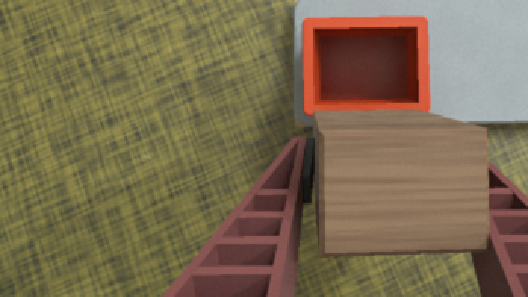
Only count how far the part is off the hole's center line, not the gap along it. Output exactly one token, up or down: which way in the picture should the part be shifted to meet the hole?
up
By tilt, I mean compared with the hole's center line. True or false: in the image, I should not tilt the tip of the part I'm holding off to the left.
True
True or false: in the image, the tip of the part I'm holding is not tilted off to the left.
False
